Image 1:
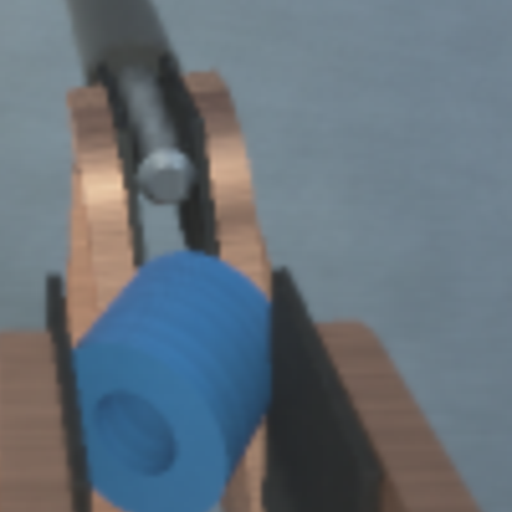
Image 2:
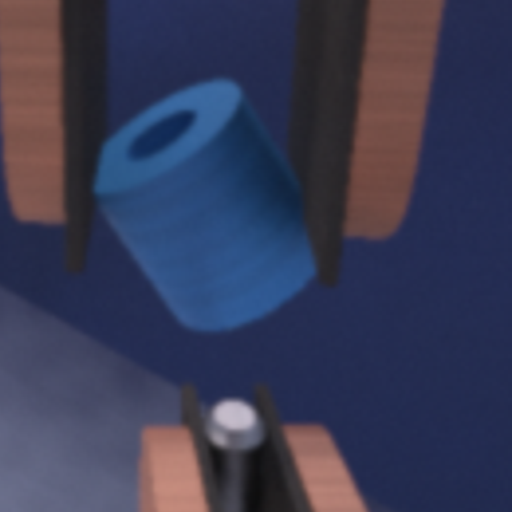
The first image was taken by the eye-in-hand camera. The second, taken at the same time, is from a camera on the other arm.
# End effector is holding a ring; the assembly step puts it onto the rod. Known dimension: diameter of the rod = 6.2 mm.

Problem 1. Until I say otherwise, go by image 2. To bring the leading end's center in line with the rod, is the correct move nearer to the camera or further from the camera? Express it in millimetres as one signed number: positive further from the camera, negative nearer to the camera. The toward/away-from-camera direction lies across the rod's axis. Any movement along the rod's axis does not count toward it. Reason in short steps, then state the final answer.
Image 2: leading end at (250, 269), rod at (234, 415)
Image 1: leading end at (206, 330), rod at (168, 184)
Let g be the gap along the axis, d the offset away from image 2's camera, and s the offset to the right in image 2
s ≈ 0.5 mm
In image 2 it looks 11.8 mm out along the axis: 0.76 g + 0.65 d = 11.8
In image 1 it looks 12.4 mm out along the axis: 0.51 g - 0.79 d + 0.34 s = 12.4
Solving: g = 18.5 mm, d = -3.5 mm
Final answer: 3.5
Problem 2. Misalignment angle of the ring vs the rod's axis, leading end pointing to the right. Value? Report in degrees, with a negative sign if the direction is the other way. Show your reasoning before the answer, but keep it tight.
Leading end at (250, 269)
10 mm back along its center line: (188, 178)
If it were straight, that would be at (257, 163)
The difference has a component of 67.4 px to the left
At about 12.4 px/mm, that's 67.4 / 12.4 = 5.4 mm
Its back end leans asin(5.4 / 10) = 33° that way, so its leading end points to the right
Final answer: 33
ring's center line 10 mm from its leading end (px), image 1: (158, 398)
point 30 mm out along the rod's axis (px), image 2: (253, 129)
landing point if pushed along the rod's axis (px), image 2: (238, 442)
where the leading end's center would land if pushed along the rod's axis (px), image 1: (169, 215)
